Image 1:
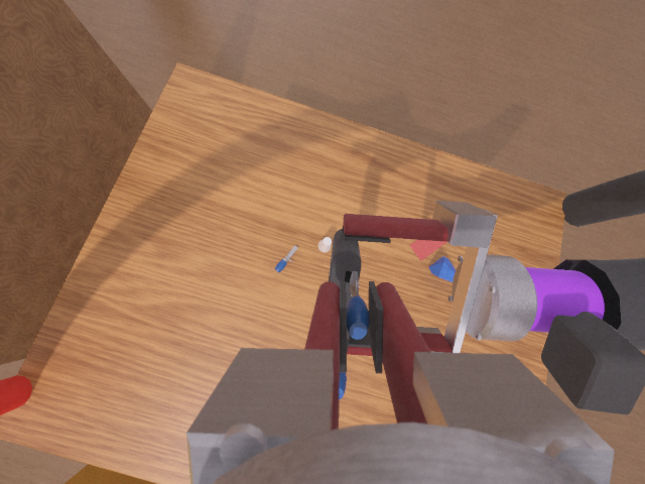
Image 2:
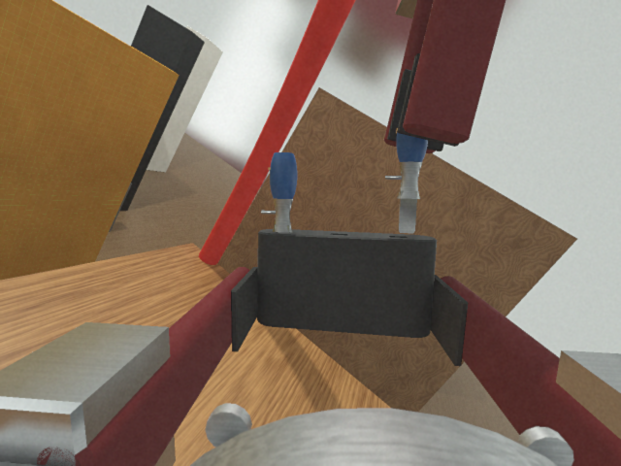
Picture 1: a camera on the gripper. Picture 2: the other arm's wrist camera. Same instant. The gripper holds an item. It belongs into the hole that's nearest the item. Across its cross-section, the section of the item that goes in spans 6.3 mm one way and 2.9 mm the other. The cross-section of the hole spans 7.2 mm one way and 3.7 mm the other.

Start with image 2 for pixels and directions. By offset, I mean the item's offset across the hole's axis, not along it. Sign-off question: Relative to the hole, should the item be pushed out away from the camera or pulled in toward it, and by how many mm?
Out away from the camera, 1.9 mm

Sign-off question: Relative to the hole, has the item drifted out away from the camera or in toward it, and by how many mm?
In toward the camera, 1.9 mm

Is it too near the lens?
Yes

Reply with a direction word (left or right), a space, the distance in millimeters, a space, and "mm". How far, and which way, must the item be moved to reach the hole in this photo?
left 3.0 mm
